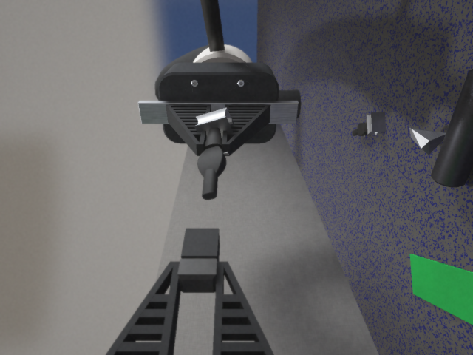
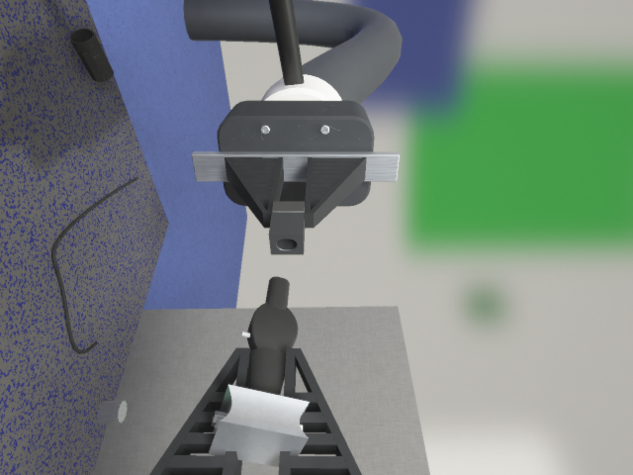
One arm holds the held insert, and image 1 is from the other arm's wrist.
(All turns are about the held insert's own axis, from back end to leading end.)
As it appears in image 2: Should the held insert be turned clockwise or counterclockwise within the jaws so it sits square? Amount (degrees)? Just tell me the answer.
counterclockwise, 19.0°

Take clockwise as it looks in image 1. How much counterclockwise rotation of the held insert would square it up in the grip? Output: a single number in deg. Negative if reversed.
-19.0
